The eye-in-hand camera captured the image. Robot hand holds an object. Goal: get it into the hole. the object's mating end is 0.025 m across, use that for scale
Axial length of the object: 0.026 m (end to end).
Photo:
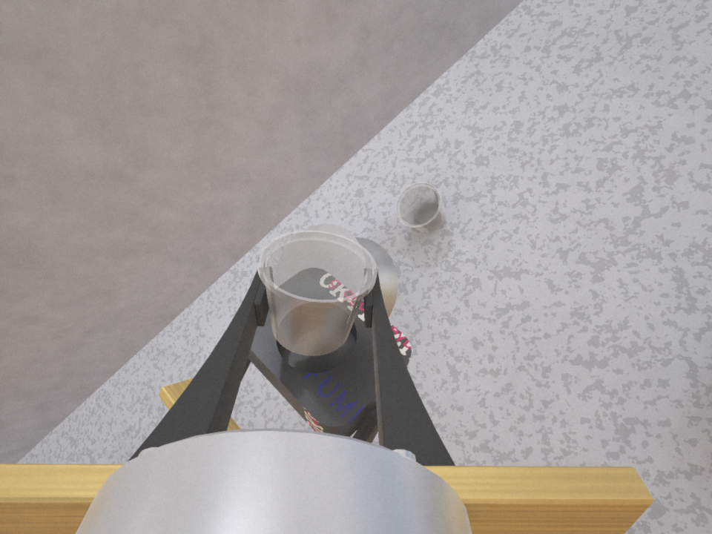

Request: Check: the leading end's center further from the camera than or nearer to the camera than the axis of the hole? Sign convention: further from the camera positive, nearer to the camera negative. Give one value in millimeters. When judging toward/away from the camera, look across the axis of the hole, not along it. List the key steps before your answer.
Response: Leading end at (311, 325), hole at (316, 334)
Gap along the axis ≈ 10.5 mm
Pushed straight in, it lands at (313, 341)
Its miss has a component of 5.8 px nearer to the camera
Scale that way ≈ 2.55 px/mm
Offset = 5.8 / 2.55 = 2.3 mm
Final answer: -2.3
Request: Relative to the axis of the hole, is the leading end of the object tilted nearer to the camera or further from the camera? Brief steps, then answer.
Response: If it were straight, the object would be seen about 31° from end-on
It's seen about 44° from end-on
Its rear end leans 44 - 31 = 13° further from the camera, so its leading end points nearer to the camera
Final answer: nearer
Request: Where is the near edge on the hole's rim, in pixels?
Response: (321, 372)
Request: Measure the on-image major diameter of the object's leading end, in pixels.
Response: 77
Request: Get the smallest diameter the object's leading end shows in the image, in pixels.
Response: 55
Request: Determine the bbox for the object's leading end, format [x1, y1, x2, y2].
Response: [271, 299, 348, 355]
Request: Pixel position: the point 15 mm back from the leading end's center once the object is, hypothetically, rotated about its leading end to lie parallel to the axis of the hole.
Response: (307, 299)
